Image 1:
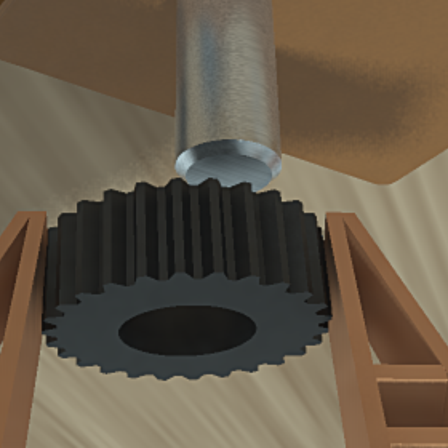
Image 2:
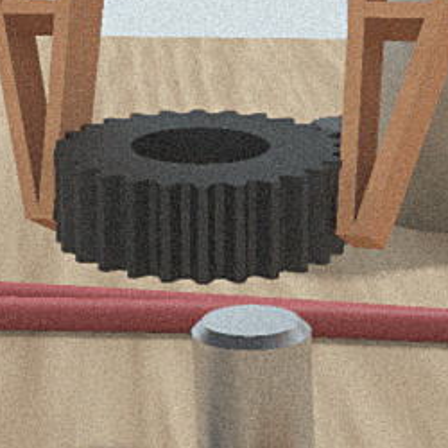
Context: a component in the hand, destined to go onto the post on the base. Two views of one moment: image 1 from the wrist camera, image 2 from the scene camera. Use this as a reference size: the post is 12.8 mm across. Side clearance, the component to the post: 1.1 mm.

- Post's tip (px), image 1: [228, 176]
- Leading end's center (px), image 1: [183, 243]
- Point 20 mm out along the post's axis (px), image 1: [233, 340]
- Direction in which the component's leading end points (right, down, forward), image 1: [-0.03, -0.79, 0.61]
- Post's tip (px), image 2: [250, 319]
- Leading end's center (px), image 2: [200, 236]
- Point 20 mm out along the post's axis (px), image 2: [243, 139]
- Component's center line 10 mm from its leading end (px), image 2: [200, 147]
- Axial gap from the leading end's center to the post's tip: 0.89 cm
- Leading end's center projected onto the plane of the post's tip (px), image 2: [203, 315]
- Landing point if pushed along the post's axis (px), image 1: [184, 174]
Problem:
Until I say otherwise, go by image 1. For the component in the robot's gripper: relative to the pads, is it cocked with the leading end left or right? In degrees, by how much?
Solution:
2° left
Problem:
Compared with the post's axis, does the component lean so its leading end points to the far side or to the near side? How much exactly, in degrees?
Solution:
1° to the near side
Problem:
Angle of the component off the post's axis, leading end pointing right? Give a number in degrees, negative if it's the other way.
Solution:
-2
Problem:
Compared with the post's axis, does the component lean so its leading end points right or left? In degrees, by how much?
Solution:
2° left
